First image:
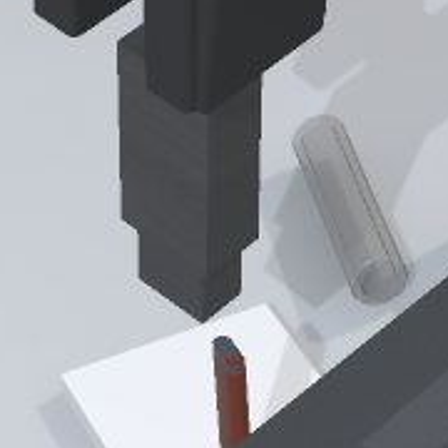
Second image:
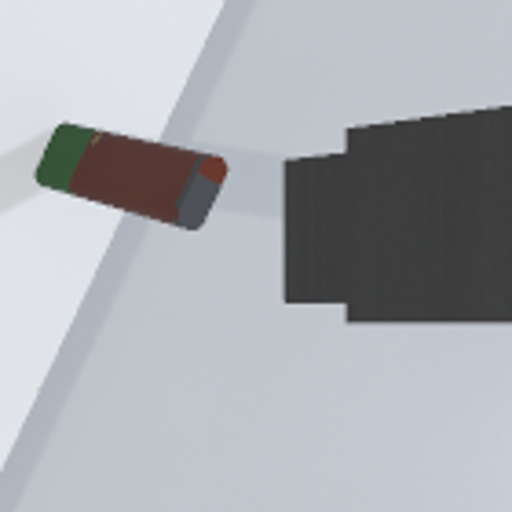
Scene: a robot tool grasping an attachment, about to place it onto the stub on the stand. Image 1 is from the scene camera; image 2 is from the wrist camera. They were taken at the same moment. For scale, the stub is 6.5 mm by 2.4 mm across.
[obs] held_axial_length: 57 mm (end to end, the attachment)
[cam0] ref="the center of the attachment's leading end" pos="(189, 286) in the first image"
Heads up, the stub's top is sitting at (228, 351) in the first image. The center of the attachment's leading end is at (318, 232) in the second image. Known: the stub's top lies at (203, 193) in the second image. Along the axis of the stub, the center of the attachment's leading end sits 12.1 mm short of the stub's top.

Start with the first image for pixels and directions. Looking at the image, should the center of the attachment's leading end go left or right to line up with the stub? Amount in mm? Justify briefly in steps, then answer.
Leading end at (189, 286), stub at (228, 351)
Gap along the axis ≈ 12.1 mm
Pushed straight on, it lands at (195, 363)
Its miss has a component of 33.8 px left
Scale that way ≈ 8.25 px/mm
Offset = 33.8 / 8.25 = 4.1 mm
Answer: 4.1 mm right
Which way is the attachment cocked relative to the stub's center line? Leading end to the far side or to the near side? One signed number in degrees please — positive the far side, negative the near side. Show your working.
If it were straight, the attachment would be seen about 51° from end-on
It's seen about 41° from end-on
Its rear end leans 51 - 41 = 10° to the near side, so its leading end points to the far side
Answer: 10
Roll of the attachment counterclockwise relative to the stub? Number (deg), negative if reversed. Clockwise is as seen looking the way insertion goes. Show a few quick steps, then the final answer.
Across its leading end, its midline runs from (156, 262) to (222, 309)
Matched to the stub, that would run from (171, 255) to (208, 317)
So it's rolled about 22° counterclockwise
Answer: 22
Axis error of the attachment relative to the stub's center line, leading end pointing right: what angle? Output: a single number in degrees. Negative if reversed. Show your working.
Leading end at (189, 286)
20 mm back along its center line: (189, 170)
If it were straight, that would be at (178, 150)
The difference has a component of 9.3 px right
At about 8.75 px/mm, that's 9.3 / 8.75 = 1.1 mm
Its rear end leans asin(1.1 / 20) = 3° that way, so its leading end points left
Answer: -3
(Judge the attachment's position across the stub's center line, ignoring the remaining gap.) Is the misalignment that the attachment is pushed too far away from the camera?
No
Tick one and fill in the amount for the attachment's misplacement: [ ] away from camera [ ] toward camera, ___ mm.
Toward camera, 1.7 mm
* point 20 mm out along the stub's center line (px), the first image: (219, 221)
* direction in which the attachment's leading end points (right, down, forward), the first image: [-0.10, 0.77, 0.64]
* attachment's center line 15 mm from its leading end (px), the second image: (435, 225)
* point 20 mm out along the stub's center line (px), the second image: (321, 223)
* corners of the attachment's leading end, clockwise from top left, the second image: (280, 159), (355, 164), (355, 304), (280, 303)
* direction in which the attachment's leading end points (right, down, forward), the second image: [-0.67, 0.00, 0.74]
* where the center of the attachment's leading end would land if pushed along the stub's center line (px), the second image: (248, 214)
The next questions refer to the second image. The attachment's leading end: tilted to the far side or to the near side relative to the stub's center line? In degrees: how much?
3 deg to the near side
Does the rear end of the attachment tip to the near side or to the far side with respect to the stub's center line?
far side
